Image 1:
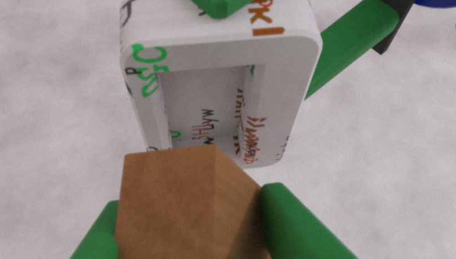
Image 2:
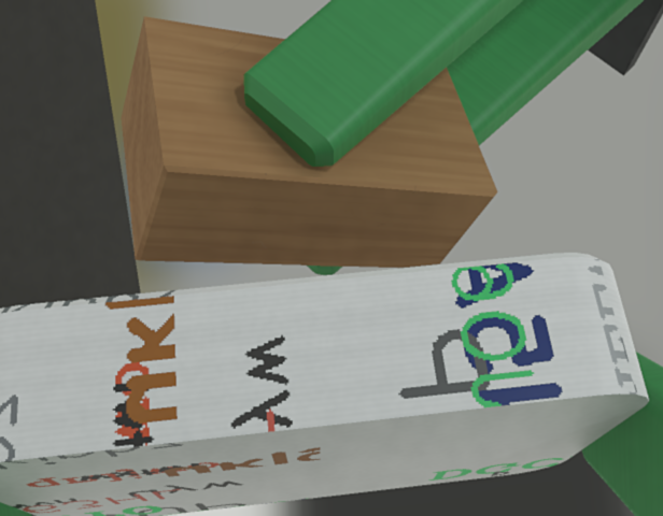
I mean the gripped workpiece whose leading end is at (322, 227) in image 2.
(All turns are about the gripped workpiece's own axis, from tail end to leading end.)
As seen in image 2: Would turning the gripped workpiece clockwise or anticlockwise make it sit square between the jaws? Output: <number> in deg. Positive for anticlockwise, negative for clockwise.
23
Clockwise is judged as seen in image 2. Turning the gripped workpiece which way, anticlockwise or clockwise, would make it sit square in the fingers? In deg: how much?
23° anticlockwise
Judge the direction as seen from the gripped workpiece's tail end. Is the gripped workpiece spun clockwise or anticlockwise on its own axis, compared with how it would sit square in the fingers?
anticlockwise
